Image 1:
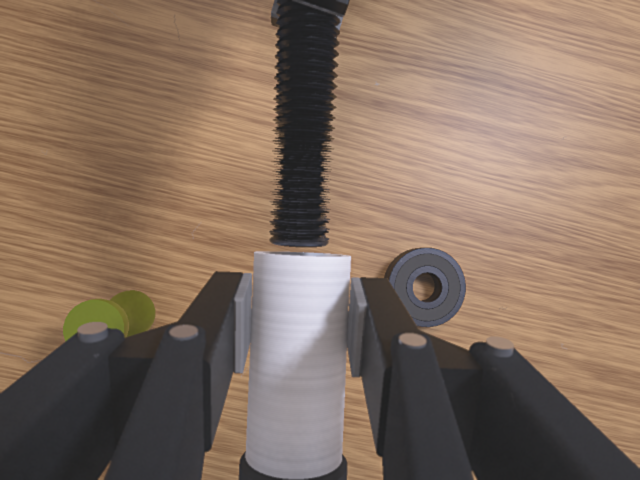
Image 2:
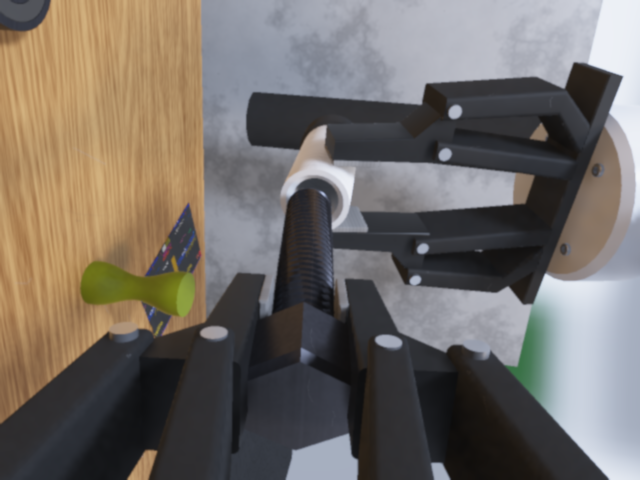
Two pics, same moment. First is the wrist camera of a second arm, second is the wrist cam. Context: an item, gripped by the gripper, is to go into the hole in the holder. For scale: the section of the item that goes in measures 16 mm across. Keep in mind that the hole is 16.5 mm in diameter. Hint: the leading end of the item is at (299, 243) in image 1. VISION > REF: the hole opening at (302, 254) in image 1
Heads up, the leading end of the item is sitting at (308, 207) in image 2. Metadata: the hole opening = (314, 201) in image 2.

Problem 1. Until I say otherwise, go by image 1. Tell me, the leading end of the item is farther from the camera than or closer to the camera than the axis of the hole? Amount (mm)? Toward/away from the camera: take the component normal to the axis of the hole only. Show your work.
Image 1: tip at (299, 243), hole at (302, 254)
Image 2: tip at (308, 207), hole at (314, 201)
Let g be the gap along the axis, d the offset away from image 1's camera, and s the offset to the right in image 1
s ≈ -1.1 mm
In image 1 it looks 2.7 mm out along the axis: 1.0 g + 0.04 d = 2.7
In image 2 it looks -1.4 mm across the axis (right is positive): -0.98 d - 0.18 s = -1.4
Solving: g = 2.6 mm, d = 1.6 mm
Answer: 1.6 mm farther
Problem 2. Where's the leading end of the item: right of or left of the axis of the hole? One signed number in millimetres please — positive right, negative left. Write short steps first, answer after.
Tip at (299, 243), hole at (302, 254)
Gap along the axis ≈ 2.7 mm
Pushed straight in, it lands at (298, 253)
Its miss has a component of 4.1 px left
Scale that way ≈ 3.9 px/mm
Offset = 4.1 / 3.9 = 1.1 mm
Answer: -1.1
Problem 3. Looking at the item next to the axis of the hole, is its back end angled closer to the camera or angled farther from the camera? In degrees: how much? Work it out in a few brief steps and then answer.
Tip at (299, 243)
50 mm back along its center line: (307, 41)
If it were straight, that would be at (307, 49)
The difference has a component of 9.0 px closer to the camera
At about 1.53 px/mm, that's 9.0 / 1.53 = 5.9 mm
Its back end leans asin(5.9 / 50) = 7° that way, so its tip points farther from the camera
Answer: 7 degrees closer
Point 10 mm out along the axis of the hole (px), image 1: (304, 214)
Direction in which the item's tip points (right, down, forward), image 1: [-0.05, 0.99, 0.13]
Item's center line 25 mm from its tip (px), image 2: (306, 244)
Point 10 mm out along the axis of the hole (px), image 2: (310, 214)
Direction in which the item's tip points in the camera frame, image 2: [0.01, -0.51, 0.86]
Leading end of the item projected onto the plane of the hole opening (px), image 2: (310, 204)
